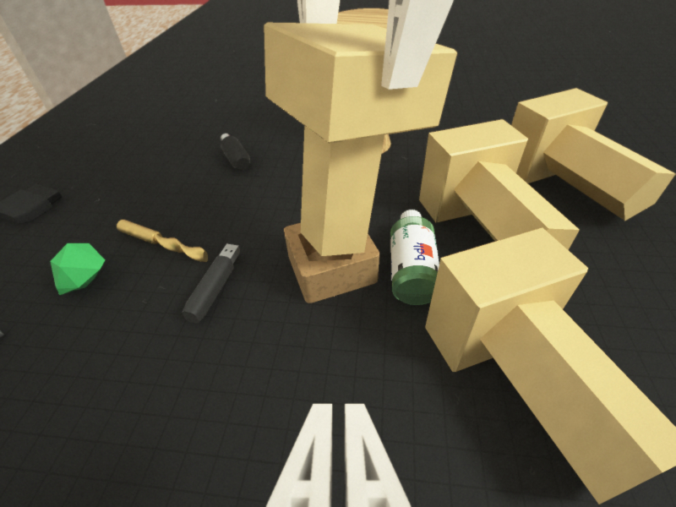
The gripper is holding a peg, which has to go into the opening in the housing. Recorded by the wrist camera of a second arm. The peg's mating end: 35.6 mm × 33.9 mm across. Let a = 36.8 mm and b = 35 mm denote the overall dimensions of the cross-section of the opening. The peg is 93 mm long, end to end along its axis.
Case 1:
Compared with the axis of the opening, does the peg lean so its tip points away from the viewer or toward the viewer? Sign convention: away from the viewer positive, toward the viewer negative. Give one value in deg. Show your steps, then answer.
Tip at (335, 236)
50 mm back along its center line: (345, 145)
If it were straight, that would be at (331, 151)
The difference has a component of 6.8 px away from the viewer
At about 1.18 px/mm, that's 6.8 / 1.18 = 5.8 mm
Its top leans asin(5.8 / 50) = 7° that way, so its tip points toward the viewer
Answer: -7
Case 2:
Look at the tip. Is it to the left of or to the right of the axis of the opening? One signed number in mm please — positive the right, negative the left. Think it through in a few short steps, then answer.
Tip at (335, 236), opening at (329, 240)
Gap along the axis ≈ 12.2 mm
Pushed straight in, it lands at (336, 252)
Its miss has a component of 6.3 px to the right
Scale that way ≈ 1.79 px/mm
Offset = 6.3 / 1.79 = 3.5 mm
Answer: 3.5
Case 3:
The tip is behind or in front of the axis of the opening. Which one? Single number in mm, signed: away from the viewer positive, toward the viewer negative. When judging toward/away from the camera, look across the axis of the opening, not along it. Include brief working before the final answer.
Tip at (335, 236), opening at (329, 240)
Gap along the axis ≈ 12.2 mm
Pushed straight in, it lands at (336, 252)
Its miss has a component of 12.9 px toward the viewer
Scale that way ≈ 1.25 px/mm
Offset = 12.9 / 1.25 = 10.3 mm
Answer: -10.3
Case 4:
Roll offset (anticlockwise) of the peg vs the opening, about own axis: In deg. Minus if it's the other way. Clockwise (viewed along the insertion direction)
12
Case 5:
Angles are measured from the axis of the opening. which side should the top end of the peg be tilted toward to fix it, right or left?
left
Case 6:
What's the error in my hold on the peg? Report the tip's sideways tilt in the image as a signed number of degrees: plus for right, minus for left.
-8°
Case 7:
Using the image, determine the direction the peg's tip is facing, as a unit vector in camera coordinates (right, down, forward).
[-0.09, 0.78, 0.62]
